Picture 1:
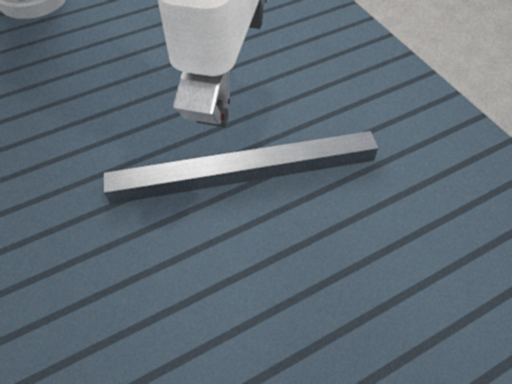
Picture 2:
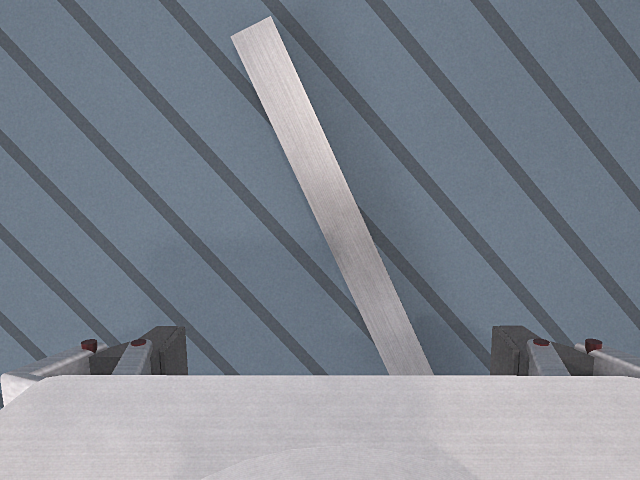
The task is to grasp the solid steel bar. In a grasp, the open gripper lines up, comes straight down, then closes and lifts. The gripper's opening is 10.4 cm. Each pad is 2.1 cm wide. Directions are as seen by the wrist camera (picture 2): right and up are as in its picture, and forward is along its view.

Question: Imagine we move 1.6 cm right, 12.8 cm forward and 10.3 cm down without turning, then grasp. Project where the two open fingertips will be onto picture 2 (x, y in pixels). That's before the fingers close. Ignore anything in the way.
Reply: [270, 478] and [445, 479]

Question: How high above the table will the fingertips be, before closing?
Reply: 1.2 cm

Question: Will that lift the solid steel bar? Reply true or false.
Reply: false

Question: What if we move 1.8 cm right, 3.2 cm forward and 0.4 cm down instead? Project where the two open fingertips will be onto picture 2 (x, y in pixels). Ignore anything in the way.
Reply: [251, 347] and [508, 347]

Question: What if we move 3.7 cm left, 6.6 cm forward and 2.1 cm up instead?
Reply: [145, 280] and [364, 279]

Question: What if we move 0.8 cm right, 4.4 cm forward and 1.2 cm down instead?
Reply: [232, 360] and [475, 360]

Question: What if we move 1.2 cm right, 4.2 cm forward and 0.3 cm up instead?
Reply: [240, 325] and [485, 325]
